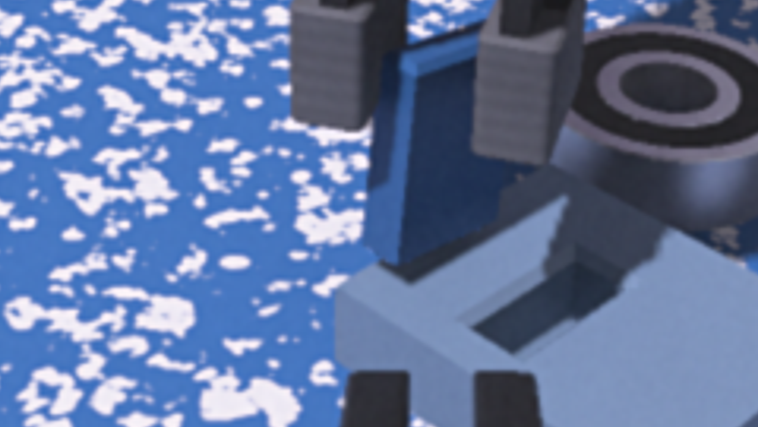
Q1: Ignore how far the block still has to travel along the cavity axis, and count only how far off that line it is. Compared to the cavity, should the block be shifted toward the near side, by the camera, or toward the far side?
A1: Toward the near side, 6.7 mm.
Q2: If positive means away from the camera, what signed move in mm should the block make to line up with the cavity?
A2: -6.7 mm
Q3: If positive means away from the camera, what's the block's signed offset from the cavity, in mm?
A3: +6.7 mm
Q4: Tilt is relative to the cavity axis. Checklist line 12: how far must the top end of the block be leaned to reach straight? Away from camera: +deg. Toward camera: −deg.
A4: -4.9°
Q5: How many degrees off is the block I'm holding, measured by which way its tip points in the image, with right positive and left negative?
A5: -2.6°
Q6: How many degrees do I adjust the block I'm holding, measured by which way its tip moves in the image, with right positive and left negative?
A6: 2.6°
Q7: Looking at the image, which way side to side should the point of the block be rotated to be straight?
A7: Right
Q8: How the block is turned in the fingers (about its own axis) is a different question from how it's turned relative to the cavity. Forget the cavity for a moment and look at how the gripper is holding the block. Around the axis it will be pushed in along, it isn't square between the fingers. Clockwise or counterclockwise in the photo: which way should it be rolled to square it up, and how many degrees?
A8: counterclockwise, 30.0 degrees
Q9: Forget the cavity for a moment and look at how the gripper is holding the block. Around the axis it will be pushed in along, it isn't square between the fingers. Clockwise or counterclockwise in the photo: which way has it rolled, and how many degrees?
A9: clockwise, 30.0 degrees
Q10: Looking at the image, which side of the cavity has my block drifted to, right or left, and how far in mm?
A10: Left, 14.2 mm
